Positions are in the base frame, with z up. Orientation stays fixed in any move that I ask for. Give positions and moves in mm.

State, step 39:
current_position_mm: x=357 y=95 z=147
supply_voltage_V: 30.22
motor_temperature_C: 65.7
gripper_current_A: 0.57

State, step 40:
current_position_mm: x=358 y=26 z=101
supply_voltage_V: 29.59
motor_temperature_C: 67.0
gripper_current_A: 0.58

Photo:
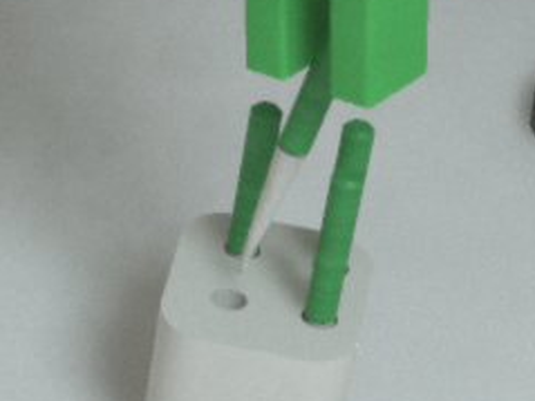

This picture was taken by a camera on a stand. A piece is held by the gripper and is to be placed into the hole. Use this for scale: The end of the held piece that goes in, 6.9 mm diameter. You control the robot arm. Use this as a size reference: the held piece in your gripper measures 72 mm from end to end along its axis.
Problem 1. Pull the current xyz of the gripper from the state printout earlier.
x=358 y=26 z=101
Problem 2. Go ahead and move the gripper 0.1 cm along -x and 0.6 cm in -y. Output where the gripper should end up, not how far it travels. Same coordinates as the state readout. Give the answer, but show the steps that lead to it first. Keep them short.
Now at x=358 y=26 z=101
Move by x=-1 y=-6 z=0
x: 358 - 1 = 357
y: 26 - 6 = 20
z: 101 + 0 = 101
So: x=357 y=20 z=101
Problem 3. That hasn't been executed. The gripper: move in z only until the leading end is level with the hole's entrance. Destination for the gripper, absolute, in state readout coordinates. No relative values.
x=358 y=26 z=96
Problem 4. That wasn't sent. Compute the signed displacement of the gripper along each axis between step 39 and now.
x=1 y=-69 z=-46
